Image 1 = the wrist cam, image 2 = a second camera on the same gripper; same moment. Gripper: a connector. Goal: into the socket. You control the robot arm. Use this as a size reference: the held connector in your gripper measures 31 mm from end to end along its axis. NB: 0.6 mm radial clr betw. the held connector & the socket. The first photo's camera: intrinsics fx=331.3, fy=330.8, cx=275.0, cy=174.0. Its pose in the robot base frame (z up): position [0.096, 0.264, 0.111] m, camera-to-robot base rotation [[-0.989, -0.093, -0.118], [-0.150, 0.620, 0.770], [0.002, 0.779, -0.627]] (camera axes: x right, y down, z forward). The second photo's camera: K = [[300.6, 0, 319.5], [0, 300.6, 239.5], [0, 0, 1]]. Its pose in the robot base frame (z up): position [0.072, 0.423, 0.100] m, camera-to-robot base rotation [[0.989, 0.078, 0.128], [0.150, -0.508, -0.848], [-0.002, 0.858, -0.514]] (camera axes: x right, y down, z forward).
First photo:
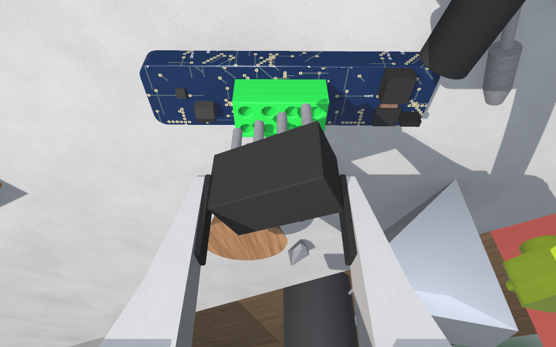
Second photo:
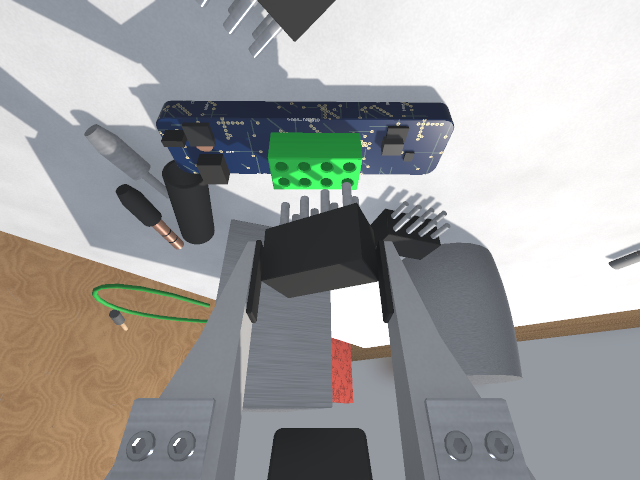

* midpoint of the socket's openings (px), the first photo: (280, 121)
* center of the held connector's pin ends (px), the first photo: (275, 127)
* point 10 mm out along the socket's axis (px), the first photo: (280, 141)
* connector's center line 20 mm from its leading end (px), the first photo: (275, 176)
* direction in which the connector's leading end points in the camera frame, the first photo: [0.01, -0.79, 0.61]
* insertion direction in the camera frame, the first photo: [0.00, -0.78, 0.63]
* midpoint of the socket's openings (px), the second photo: (315, 175)
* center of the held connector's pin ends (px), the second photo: (319, 201)
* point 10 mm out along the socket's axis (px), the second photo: (315, 196)
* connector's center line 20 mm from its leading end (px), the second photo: (319, 249)
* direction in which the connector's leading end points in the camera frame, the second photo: [-0.01, -0.85, 0.53]
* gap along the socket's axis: 8.4 mm
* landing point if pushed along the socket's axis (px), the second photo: (319, 184)
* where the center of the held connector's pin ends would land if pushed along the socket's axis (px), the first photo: (275, 110)

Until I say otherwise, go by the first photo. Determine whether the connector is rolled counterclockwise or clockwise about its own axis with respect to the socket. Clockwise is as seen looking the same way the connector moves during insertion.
counterclockwise

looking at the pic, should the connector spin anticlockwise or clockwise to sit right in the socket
clockwise

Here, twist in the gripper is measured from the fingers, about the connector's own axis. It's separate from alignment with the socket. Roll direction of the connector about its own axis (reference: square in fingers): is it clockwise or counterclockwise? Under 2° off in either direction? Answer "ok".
counterclockwise

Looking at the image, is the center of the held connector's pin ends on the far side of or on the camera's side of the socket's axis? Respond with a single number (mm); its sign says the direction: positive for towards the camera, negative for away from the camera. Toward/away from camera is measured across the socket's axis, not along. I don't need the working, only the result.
4.8

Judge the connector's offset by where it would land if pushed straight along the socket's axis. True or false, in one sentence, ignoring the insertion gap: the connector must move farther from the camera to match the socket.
True, it must move farther from the camera.

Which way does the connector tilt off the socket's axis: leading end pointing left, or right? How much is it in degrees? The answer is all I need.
0°

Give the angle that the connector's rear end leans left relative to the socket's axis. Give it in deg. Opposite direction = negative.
0

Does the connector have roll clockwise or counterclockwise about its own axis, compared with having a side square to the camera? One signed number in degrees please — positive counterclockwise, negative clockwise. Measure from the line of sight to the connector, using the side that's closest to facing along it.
26

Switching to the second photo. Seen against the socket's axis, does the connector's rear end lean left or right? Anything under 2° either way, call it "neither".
neither

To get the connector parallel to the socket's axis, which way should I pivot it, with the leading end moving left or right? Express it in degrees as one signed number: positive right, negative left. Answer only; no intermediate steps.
0

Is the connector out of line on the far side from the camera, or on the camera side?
On the far side from the camera, 4.7 mm.

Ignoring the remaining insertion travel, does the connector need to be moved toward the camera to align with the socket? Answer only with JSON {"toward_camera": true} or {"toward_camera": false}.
{"toward_camera": true}
